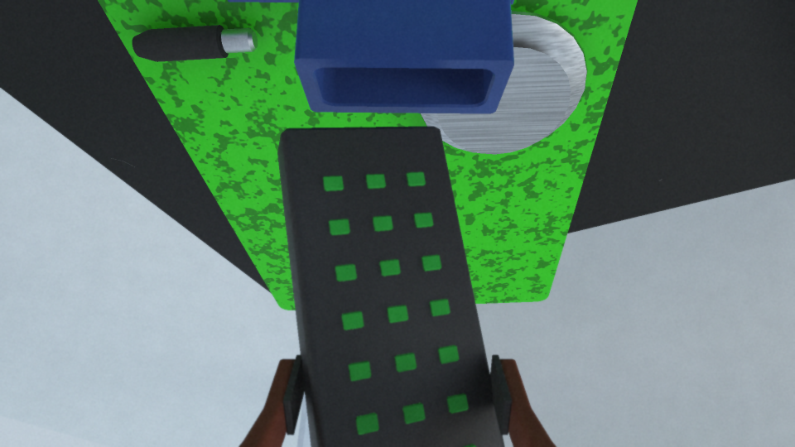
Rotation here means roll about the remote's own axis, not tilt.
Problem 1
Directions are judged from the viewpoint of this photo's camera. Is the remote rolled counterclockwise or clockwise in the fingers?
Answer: clockwise
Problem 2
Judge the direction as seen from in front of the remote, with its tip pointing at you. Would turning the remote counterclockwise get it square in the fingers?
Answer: no
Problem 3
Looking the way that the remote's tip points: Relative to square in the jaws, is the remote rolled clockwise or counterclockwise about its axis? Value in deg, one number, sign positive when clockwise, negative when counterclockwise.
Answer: 18
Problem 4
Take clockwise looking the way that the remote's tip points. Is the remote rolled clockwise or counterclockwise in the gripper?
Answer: clockwise
